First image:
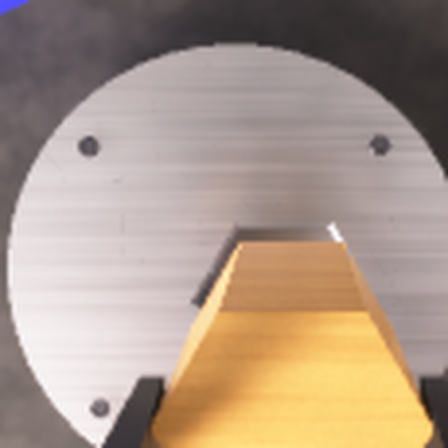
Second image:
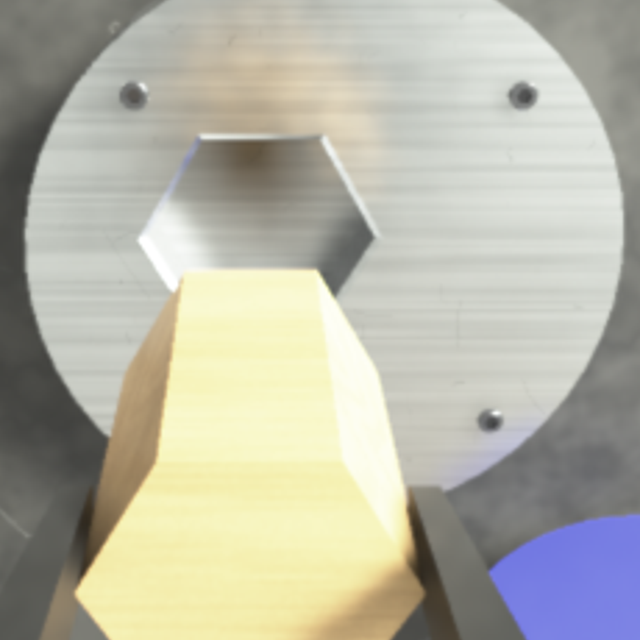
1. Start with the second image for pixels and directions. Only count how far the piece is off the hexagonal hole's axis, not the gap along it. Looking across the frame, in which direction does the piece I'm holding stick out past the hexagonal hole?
To the left.
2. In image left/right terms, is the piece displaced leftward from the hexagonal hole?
Yes
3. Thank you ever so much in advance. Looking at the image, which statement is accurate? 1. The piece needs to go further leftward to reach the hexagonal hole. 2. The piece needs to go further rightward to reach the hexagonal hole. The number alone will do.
2
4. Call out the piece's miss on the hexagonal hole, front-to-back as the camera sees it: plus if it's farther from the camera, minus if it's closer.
+5 mm
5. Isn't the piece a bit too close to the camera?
No
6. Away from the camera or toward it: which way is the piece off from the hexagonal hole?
away
